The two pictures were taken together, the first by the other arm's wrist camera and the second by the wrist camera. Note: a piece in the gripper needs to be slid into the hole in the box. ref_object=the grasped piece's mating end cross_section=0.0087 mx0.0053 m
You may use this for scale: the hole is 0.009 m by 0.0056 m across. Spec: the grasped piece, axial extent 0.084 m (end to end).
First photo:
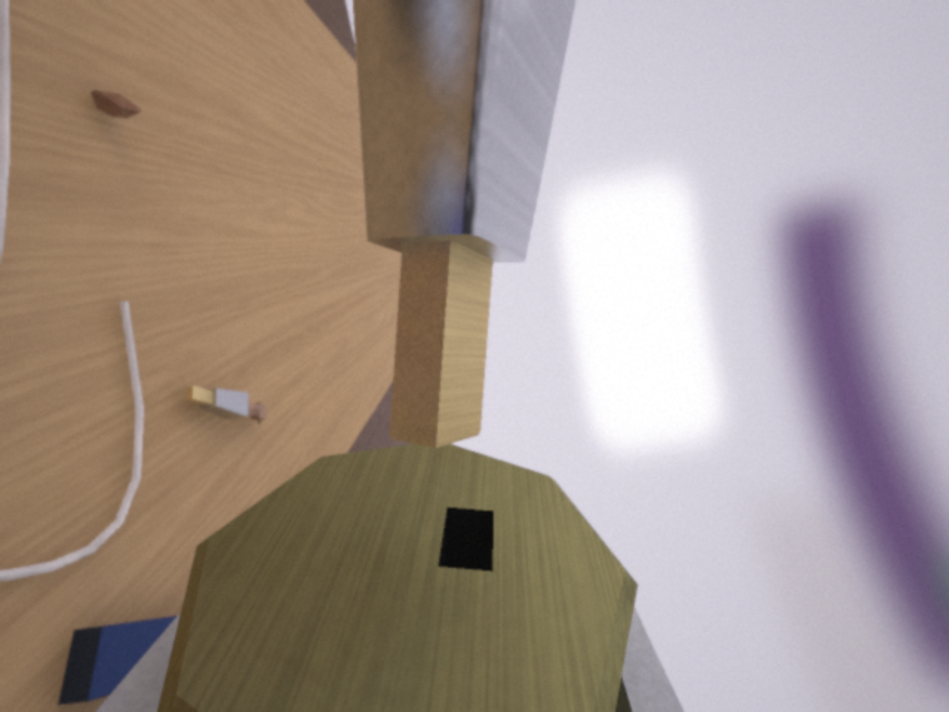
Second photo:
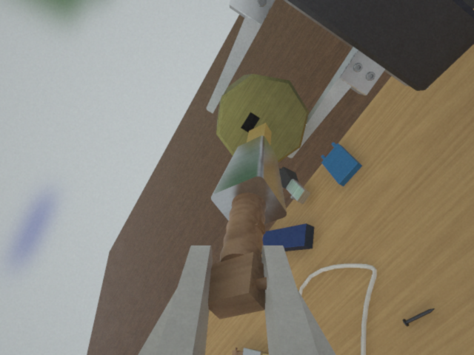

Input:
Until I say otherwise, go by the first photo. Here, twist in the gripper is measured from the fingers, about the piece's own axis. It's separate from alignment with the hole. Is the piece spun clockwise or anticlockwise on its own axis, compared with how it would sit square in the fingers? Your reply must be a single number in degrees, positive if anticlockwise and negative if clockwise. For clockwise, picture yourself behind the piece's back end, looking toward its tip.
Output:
+32
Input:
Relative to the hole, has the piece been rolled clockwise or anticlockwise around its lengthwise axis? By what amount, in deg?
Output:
clockwise, 27°
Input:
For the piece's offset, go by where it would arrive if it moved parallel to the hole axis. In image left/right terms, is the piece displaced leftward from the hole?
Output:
Yes
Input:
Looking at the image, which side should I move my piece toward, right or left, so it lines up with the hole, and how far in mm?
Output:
Right, 3.8 mm
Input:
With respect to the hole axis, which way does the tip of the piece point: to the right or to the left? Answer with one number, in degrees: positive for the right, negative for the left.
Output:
-1
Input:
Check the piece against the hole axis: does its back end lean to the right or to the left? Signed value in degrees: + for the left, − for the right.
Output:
-1
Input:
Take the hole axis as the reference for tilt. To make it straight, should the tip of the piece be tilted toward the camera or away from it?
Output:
The tip should be tilted 21° away from the camera.
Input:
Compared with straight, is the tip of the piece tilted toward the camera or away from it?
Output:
The tip is tilted 21° toward the camera.
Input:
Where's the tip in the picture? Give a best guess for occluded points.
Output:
[437, 437]
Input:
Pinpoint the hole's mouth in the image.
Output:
[468, 536]
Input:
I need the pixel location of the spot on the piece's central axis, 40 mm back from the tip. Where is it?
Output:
[465, 32]
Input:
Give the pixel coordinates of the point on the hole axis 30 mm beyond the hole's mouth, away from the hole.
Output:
[488, 266]
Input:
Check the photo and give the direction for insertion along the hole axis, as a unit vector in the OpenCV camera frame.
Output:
[-0.06, 0.92, 0.38]
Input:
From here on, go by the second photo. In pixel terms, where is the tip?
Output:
[260, 131]
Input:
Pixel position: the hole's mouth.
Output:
[250, 123]
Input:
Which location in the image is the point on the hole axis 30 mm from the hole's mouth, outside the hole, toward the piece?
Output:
[257, 133]
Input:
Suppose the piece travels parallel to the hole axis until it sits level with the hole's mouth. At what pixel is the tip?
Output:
[256, 127]
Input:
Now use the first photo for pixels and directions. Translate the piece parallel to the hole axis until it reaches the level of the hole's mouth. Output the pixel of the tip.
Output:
[433, 534]
